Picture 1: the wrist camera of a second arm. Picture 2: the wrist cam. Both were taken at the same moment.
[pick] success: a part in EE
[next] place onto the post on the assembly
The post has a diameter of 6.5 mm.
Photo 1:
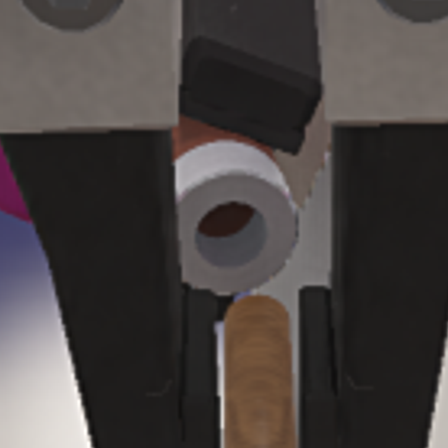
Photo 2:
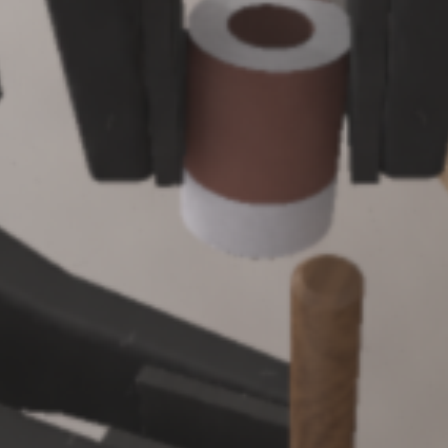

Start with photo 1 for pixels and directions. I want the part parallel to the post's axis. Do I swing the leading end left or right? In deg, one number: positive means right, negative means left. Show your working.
Leading end at [231, 235]
10 mm back along its center line: [213, 185]
If it were straight, that would be at [230, 183]
The difference has a component of 17.2 px left
At about 9.83 px/mm, that's 17.2 / 9.83 = 1.7 mm
Its tail end leans asin(1.7 / 10) = 10° that way, so its leading end points right
=> -10

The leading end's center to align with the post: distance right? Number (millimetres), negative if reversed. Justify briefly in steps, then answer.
Leading end at [231, 235], post at [257, 317]
Gap along the axis ≈ 2.7 mm
Pushed straight on, it lands at [231, 250]
Its miss has a component of 24.5 px left
Scale that way ≈ 10.21 px/mm
Offset = 24.5 / 10.21 = 2.4 mm
=> 2.4

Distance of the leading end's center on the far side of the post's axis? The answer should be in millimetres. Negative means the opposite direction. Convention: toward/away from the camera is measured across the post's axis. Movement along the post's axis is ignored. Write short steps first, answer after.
Photo 1: leading end at [231, 235], post at [257, 317]
Photo 2: leading end at [257, 212], post at [327, 274]
Let g be the gap along the axis, d the offset away from photo 1's camera, and s the offset to the right in photo 1
s ≈ -2.4 mm
In photo 1 it looks 7.8 mm out along the axis: 0.55 g - 0.83 d - 0.01 s = 7.8
In photo 2 it looks -6.4 mm across the axis (right is positive): 0.95 d - 0.31 s = -6.4
Solving: g = 2.8 mm, d = -7.5 mm
=> -7.5

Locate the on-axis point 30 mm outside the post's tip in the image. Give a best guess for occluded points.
[253, 166]

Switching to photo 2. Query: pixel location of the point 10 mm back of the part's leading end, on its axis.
[264, 118]

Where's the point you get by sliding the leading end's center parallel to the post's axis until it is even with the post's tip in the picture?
[257, 233]
